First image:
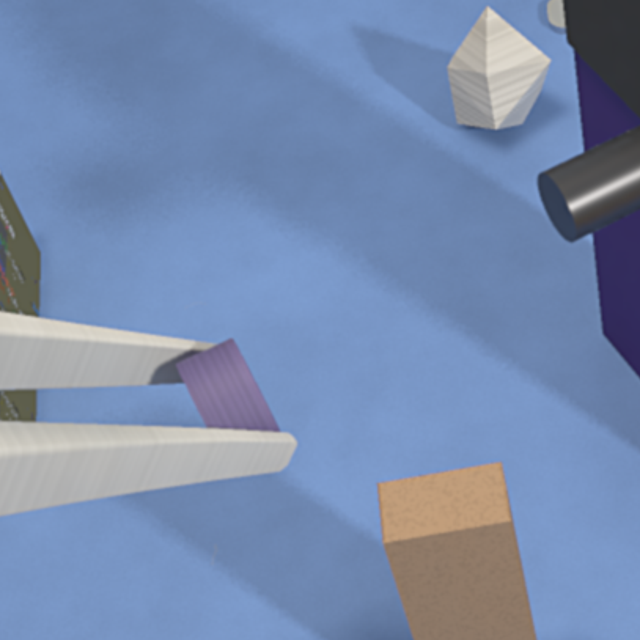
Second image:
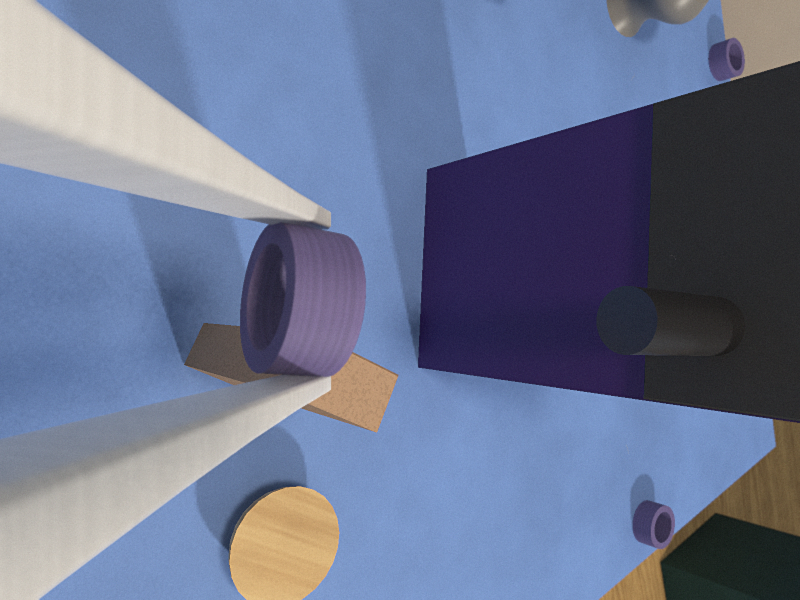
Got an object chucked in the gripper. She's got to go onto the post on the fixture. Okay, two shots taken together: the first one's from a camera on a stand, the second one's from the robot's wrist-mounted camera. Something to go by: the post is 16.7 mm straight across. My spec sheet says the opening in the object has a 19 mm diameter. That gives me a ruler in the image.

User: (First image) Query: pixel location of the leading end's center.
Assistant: (261, 394)
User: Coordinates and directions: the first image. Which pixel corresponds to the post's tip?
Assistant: (556, 207)
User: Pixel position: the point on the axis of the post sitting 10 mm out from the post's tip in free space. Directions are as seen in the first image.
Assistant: (516, 227)
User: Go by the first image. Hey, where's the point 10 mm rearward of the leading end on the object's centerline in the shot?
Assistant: (217, 415)
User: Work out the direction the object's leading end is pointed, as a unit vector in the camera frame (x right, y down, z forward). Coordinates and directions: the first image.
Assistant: [0.88, -0.44, 0.18]
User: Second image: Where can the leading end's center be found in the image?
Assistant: (331, 305)
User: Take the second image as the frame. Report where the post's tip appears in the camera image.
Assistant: (625, 320)
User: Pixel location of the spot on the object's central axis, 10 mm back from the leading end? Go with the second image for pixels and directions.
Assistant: (280, 298)
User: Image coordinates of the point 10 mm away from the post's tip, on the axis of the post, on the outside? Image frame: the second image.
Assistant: (599, 318)
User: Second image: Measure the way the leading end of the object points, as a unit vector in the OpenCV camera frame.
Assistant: [0.84, 0.12, 0.53]
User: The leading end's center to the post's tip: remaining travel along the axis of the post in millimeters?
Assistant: 74.2 mm
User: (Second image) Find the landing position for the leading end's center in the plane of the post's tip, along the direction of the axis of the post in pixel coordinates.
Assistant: (585, 321)
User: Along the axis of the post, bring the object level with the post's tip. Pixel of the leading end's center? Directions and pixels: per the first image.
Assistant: (562, 245)
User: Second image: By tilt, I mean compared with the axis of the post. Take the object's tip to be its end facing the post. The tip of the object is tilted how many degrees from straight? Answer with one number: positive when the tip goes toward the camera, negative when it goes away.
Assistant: +3°
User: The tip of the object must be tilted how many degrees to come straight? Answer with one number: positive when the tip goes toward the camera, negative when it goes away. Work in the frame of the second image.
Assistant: -3°
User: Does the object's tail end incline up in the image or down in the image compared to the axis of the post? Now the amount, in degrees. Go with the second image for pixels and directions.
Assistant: 3 deg up
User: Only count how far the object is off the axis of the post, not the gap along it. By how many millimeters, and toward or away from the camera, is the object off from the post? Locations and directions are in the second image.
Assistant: 11.5 mm away from the camera.
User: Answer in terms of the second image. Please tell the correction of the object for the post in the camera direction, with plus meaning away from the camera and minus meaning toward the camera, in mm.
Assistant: -11.5 mm
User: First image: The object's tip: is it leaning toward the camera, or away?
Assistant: toward
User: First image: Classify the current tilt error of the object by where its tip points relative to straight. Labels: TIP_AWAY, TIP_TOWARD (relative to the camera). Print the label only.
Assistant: TIP_TOWARD
